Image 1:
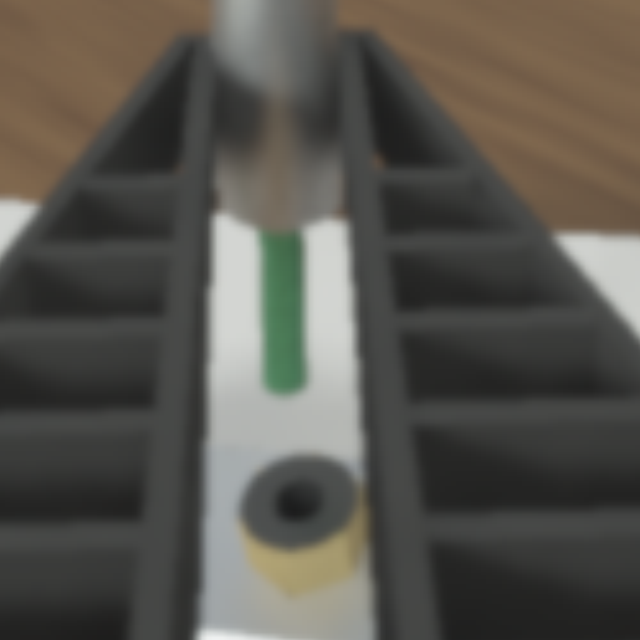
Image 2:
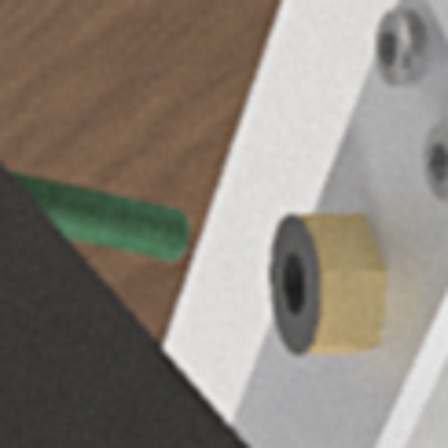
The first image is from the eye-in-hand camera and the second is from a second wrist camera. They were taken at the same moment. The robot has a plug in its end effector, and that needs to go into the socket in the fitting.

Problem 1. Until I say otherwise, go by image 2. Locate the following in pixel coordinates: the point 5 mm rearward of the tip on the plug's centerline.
(120, 222)
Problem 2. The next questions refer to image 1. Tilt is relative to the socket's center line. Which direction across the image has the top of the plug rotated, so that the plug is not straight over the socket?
Right
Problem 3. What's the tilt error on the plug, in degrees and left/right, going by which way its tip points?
10° left
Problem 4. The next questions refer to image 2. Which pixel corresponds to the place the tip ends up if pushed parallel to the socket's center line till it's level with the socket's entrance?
(268, 237)
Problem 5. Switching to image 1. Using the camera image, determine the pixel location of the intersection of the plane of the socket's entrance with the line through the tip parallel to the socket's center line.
(298, 445)
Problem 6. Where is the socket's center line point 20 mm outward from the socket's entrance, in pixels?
(255, 313)
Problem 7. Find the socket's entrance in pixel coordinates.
(299, 501)
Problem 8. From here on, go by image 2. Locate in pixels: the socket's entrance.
(294, 283)
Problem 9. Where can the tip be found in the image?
(183, 236)
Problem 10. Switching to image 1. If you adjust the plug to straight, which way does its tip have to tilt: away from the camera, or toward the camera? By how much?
Away from the camera, 5 degrees
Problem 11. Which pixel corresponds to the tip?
(285, 386)
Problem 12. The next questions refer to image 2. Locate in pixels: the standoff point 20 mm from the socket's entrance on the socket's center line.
(27, 280)
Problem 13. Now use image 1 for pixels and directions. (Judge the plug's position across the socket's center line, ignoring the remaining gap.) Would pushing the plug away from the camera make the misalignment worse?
Yes
